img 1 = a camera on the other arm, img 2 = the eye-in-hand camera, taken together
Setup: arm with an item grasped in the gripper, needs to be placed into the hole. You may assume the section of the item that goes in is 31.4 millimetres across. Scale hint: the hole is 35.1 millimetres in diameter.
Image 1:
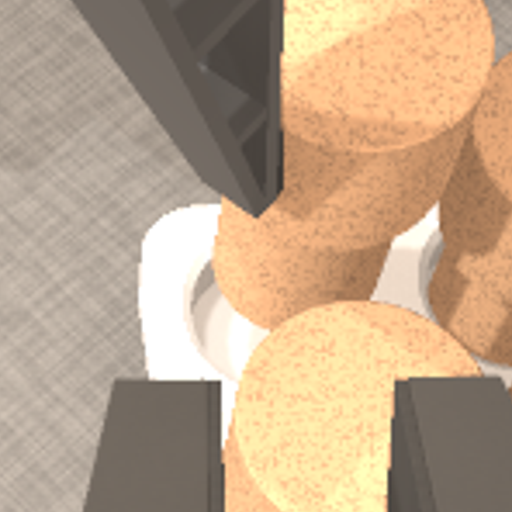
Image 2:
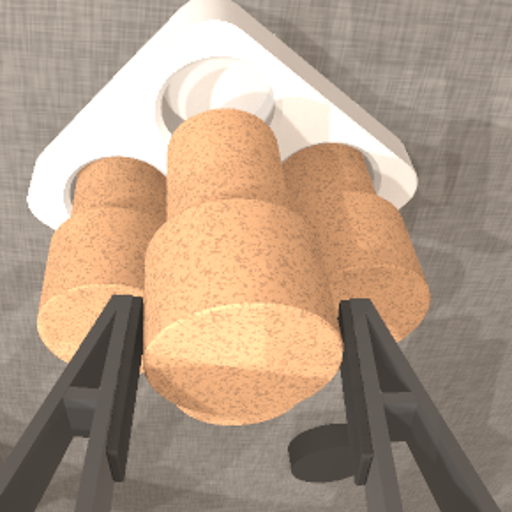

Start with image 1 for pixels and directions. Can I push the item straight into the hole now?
Yes. It's lined up and straight, so slide it straight in.
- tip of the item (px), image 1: (295, 260)
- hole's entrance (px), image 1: (279, 305)
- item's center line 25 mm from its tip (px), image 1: (313, 192)
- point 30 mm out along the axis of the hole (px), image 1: (297, 230)
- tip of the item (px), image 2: (222, 154)
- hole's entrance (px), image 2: (218, 112)
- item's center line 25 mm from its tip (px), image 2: (228, 214)
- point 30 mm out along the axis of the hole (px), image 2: (224, 174)
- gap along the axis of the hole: 19.5 mm
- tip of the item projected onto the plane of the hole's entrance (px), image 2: (219, 114)
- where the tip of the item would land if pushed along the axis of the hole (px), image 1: (284, 308)

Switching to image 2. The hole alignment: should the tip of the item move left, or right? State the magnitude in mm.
0.0 mm
